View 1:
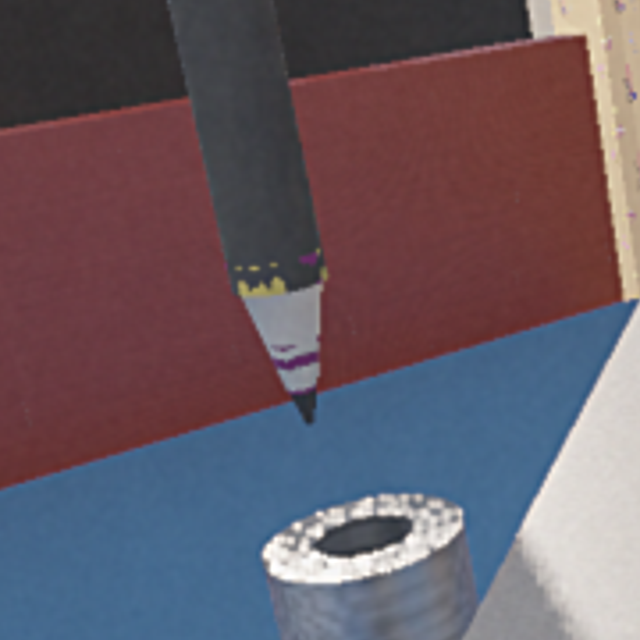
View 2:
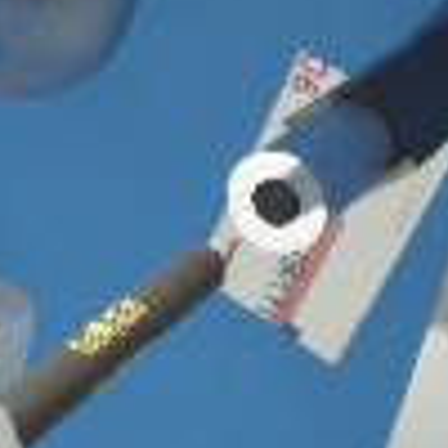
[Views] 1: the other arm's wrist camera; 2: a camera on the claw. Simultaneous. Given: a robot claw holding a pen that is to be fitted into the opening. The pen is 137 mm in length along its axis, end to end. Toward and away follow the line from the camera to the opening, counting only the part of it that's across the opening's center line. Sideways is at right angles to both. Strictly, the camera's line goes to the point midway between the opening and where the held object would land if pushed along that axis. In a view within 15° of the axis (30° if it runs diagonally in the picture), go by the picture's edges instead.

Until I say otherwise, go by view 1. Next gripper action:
Move the pen 3.0 mm right and 3.0 mm away from the camera. Then push it straight in.
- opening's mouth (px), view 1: (364, 535)
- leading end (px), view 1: (310, 423)
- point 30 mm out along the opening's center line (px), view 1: (309, 266)
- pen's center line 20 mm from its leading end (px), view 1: (269, 233)
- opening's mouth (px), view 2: (275, 202)
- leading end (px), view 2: (236, 241)
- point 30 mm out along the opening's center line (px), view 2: (213, 251)
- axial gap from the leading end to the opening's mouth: 14.6 mm
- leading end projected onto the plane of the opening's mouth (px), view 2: (265, 218)
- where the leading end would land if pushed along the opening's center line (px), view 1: (337, 553)
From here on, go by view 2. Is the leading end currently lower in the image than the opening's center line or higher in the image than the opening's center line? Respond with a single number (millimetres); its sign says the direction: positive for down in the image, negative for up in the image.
3.8
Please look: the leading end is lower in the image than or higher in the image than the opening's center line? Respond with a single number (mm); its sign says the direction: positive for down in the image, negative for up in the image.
3.8
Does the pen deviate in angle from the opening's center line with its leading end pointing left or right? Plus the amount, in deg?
0.0 degrees
